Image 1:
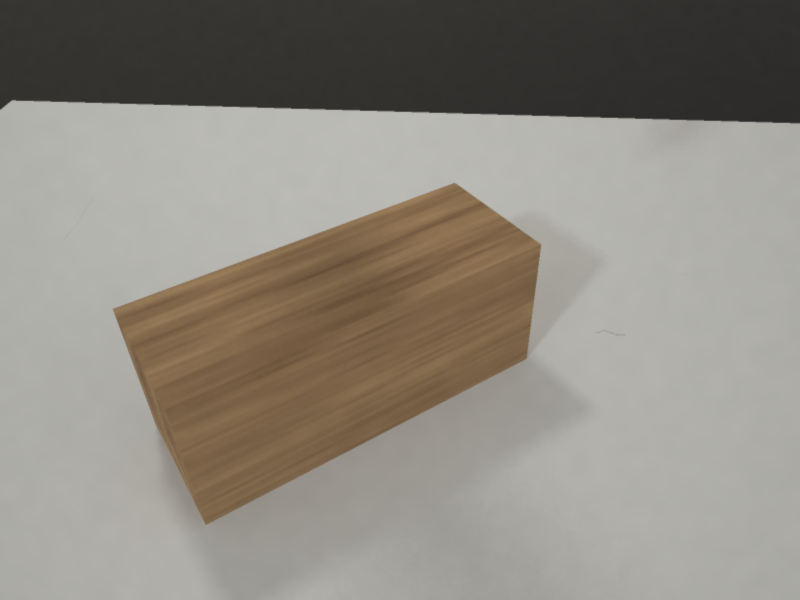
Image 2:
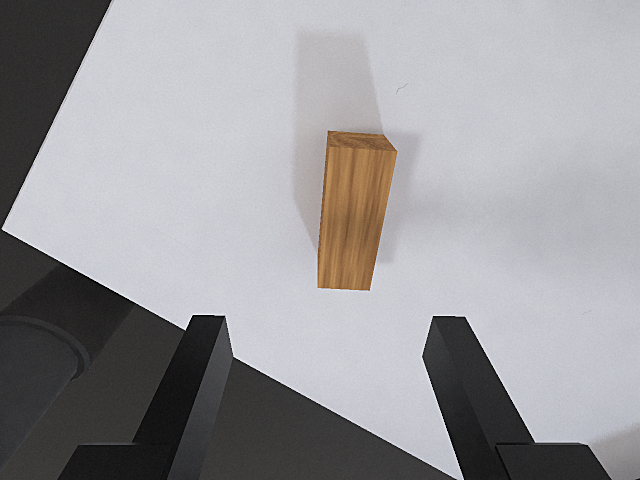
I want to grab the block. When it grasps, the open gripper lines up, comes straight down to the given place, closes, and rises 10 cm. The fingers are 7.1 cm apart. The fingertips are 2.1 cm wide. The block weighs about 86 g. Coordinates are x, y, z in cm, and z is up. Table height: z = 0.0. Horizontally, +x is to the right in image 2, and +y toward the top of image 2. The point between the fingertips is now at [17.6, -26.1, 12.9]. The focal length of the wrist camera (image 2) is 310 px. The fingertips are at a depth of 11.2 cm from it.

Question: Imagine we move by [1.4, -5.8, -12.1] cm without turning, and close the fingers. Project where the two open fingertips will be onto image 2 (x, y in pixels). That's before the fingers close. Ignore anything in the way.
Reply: [295, 267] and [385, 267]

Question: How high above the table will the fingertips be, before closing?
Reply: 0.8 cm

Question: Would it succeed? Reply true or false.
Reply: true

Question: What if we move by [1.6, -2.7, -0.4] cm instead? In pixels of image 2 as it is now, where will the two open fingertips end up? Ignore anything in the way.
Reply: [280, 373] and [450, 373]

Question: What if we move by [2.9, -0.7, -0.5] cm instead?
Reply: [311, 338] and [496, 339]

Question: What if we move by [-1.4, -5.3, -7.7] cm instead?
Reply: [248, 300] and [356, 300]

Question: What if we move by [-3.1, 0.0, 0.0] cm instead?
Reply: [144, 336] and [342, 337]

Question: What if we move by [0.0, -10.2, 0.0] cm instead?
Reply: [258, 470] and [392, 470]

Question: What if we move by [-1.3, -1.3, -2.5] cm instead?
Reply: [219, 312] and [376, 313]

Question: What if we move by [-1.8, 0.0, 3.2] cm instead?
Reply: [134, 430] and [398, 430]

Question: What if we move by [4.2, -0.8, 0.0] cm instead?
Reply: [346, 351] and [534, 352]
